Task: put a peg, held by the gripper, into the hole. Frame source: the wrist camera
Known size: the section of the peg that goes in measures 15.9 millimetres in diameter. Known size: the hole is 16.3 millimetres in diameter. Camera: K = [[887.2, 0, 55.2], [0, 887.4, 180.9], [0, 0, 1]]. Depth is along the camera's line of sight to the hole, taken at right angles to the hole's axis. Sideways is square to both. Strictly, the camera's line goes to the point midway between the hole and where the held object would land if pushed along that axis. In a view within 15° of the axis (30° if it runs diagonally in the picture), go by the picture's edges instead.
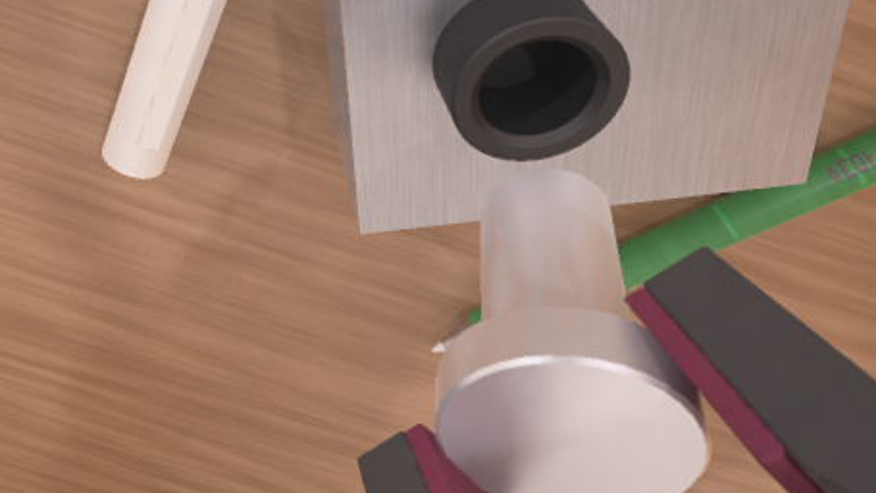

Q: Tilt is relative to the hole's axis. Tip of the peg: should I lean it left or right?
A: Left.

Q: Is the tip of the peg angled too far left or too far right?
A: Too far right

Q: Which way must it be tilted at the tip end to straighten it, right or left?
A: left

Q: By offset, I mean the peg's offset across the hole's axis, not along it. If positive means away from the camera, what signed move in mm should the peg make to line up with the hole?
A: -6.6 mm

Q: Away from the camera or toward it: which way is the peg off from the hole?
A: away

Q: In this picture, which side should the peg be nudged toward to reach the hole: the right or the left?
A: It should be nudged toward the right.
